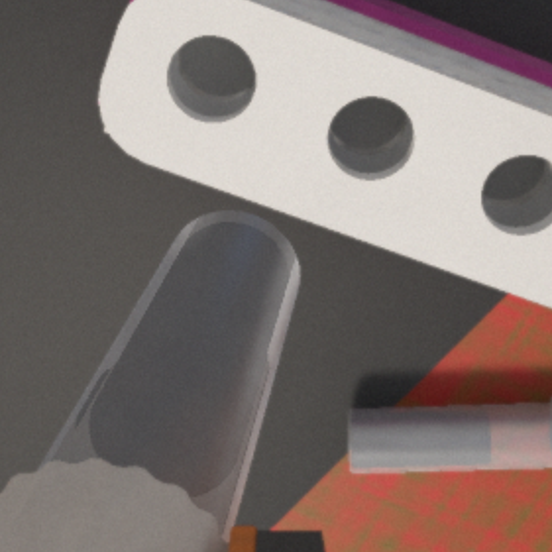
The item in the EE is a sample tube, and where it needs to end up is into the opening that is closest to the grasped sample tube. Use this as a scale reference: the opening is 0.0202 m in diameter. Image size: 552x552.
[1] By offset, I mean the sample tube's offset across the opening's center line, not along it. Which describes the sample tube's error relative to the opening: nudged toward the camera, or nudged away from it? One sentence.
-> It's nudged away from the camera.
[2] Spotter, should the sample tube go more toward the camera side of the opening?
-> Yes
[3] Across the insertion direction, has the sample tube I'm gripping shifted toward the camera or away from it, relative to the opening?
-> It has shifted away from the camera.
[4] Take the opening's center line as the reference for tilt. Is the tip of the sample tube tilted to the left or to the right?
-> The tip is tilted to the right.
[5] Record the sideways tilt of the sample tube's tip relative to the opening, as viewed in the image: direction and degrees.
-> Right, 6°
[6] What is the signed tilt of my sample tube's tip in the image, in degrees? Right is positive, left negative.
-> 6°
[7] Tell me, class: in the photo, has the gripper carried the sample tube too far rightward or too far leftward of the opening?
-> It has carried it too far rightward.
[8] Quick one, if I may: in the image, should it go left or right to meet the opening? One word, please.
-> left
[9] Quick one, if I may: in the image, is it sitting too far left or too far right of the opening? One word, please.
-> right
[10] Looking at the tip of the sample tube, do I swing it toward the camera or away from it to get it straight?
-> Away
